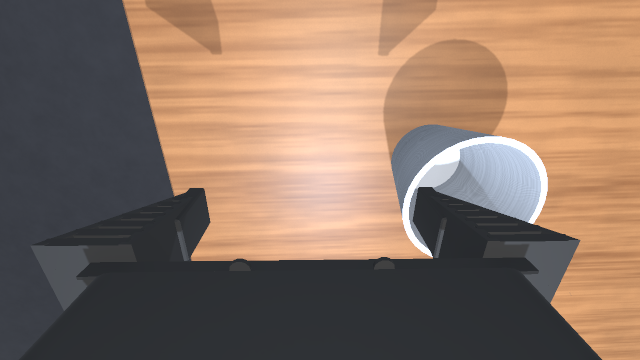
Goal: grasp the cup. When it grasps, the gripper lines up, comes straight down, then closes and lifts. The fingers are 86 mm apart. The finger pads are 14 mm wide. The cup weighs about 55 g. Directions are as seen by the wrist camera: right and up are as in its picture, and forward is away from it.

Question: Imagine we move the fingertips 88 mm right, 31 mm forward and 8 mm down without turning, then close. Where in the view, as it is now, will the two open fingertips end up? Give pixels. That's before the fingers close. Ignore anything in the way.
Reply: (400, 215) and (561, 214)

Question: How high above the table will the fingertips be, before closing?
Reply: 82 mm

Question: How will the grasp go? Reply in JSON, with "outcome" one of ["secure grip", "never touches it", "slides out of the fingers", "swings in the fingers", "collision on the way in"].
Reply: {"outcome": "never touches it"}

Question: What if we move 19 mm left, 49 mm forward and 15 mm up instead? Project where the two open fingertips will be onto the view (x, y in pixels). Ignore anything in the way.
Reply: (209, 172) and (355, 172)

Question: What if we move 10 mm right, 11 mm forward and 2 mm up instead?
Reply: (240, 198) and (428, 197)

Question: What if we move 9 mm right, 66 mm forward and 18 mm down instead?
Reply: (262, 224) and (395, 223)
